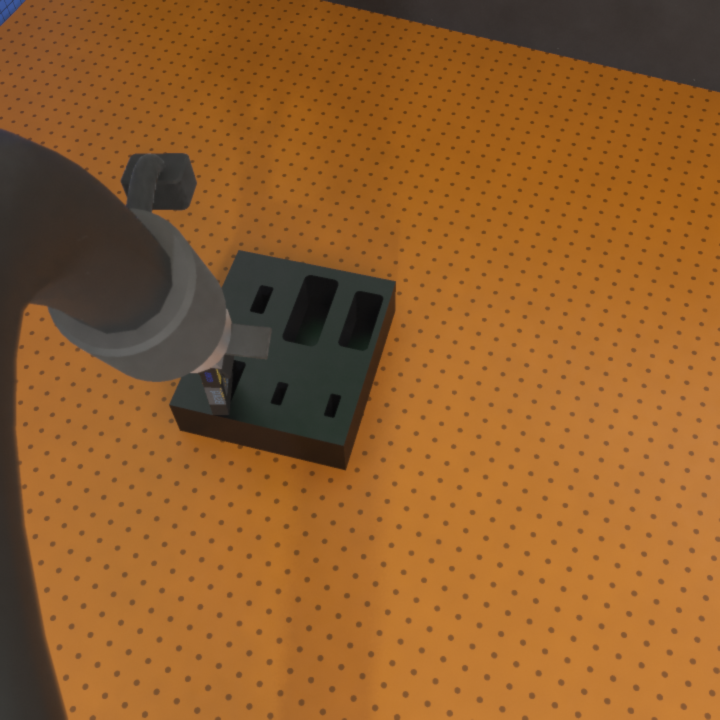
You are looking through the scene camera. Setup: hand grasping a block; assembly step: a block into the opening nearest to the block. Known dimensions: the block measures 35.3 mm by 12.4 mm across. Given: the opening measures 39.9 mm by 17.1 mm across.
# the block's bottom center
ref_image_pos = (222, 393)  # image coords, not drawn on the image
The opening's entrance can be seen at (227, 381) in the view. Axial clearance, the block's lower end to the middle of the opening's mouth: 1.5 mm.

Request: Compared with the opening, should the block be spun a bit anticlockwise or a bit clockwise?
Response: clockwise
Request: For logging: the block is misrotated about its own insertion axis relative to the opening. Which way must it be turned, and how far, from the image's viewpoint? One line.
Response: clockwise 15 degrees
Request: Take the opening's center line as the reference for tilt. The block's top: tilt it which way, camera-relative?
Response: Away from the camera.
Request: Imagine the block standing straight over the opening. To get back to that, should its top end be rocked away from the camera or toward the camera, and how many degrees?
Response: Away from the camera, 5 degrees.
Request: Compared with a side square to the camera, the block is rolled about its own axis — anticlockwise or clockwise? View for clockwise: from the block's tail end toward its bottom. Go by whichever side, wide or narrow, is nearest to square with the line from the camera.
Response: Clockwise
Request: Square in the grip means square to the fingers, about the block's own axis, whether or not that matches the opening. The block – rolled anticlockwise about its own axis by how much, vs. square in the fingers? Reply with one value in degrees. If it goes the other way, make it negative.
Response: 8
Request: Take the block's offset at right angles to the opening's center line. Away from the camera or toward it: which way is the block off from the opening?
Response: toward
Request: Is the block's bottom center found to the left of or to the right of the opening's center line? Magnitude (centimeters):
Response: 0.6 cm left
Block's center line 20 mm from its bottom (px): (219, 381)
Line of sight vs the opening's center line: 33°
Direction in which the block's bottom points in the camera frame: [-0.01, 0.48, 0.88]
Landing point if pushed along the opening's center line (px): (223, 394)
